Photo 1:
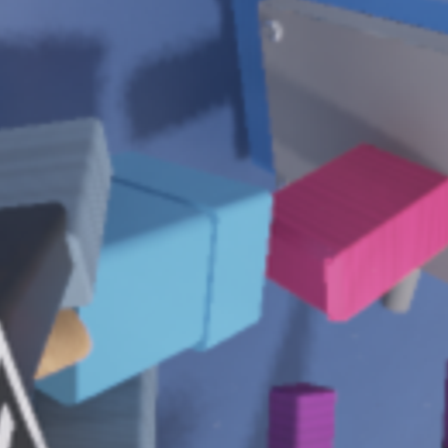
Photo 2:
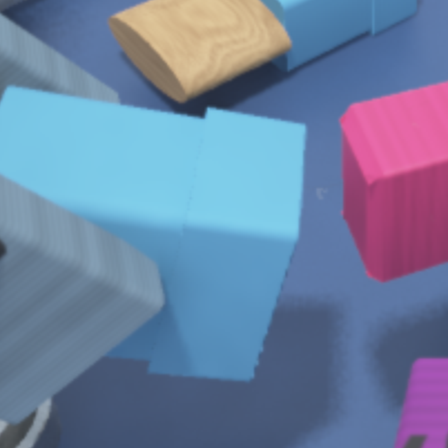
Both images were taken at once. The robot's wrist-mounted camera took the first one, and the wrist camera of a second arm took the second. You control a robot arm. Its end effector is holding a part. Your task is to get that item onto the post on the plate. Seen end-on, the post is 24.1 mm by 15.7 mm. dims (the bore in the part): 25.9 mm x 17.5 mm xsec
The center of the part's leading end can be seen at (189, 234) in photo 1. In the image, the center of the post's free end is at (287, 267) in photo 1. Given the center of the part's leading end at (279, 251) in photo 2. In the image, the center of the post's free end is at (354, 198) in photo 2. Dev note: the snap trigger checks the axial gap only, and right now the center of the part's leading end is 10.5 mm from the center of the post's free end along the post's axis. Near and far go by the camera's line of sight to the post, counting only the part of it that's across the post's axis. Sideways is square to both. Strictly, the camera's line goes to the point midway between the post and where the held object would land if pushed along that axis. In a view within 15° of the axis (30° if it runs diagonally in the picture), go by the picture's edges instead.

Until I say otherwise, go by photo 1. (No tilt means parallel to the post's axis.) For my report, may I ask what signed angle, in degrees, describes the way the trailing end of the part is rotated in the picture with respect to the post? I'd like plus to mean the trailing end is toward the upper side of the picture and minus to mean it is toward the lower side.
+4°
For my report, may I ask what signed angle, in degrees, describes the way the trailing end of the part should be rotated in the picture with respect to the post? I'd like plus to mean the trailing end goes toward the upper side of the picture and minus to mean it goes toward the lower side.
-4°
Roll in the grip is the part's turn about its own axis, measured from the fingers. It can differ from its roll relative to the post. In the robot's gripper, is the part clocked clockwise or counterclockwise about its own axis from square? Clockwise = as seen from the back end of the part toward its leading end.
clockwise
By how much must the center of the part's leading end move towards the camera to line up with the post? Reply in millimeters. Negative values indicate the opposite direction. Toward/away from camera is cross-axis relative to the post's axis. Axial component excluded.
6.9
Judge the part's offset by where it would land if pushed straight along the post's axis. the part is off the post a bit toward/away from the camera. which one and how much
away, 6.9 mm
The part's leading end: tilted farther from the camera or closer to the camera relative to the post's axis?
farther
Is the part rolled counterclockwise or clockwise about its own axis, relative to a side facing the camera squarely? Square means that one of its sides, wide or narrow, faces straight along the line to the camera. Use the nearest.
clockwise
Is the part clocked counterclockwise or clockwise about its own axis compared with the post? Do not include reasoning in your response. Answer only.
counterclockwise
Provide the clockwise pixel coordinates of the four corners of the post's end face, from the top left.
(244, 214), (329, 261), (332, 322), (251, 272)
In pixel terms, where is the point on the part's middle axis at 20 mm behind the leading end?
(114, 261)
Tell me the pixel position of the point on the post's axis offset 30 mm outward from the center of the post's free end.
(151, 347)
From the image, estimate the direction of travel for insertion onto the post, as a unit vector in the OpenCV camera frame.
[0.79, -0.30, 0.54]
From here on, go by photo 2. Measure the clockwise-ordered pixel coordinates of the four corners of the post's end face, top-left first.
(339, 114), (368, 179), (368, 280), (341, 215)
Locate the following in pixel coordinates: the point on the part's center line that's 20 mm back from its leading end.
(147, 234)
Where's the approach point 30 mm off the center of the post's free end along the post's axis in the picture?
(143, 257)
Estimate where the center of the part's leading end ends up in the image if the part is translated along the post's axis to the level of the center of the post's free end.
(343, 232)
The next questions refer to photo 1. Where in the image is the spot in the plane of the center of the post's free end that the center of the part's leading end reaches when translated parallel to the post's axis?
(233, 211)
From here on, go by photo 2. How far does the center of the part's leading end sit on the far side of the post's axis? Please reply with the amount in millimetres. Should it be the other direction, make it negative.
15.1
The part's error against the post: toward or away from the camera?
Away
